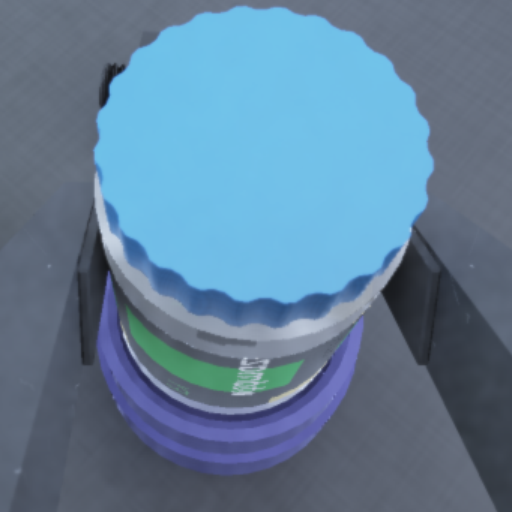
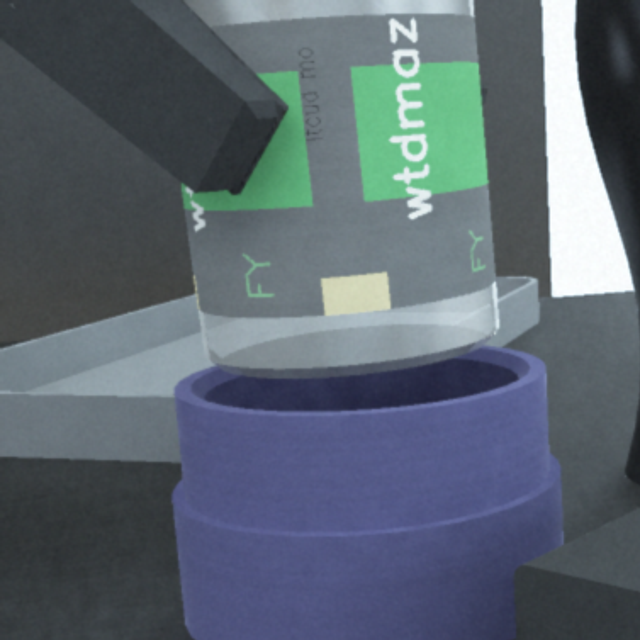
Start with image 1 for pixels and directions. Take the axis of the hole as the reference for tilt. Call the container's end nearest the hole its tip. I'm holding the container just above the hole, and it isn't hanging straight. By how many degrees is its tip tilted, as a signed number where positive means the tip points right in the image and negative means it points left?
-2°
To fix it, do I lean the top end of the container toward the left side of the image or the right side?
Left side
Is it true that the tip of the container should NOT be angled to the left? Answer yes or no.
yes
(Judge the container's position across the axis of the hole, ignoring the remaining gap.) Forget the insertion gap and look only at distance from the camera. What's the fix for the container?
Move it away from the camera.
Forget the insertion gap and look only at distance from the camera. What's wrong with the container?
Too close to the camera.
